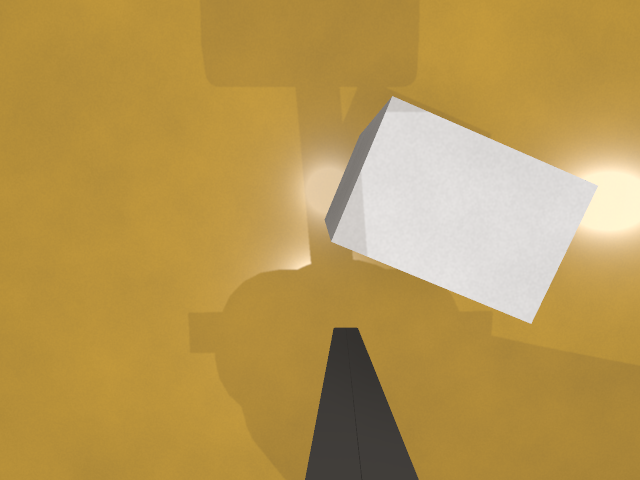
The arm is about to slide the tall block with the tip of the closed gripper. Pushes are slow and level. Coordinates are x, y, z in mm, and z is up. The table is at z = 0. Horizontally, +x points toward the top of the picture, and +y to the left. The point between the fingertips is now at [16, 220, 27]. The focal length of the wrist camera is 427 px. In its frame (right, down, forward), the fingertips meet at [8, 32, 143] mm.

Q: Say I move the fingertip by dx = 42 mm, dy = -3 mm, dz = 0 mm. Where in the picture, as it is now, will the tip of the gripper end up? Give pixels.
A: [356, 209]

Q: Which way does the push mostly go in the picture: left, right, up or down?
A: up

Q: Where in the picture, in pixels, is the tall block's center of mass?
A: [425, 207]

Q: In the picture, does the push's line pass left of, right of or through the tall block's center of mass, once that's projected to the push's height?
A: Left of it

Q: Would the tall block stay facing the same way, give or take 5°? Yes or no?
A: No

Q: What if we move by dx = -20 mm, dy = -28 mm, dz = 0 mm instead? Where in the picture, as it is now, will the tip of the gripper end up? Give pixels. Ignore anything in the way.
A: [427, 392]

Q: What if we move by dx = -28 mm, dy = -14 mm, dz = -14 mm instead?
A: [379, 395]
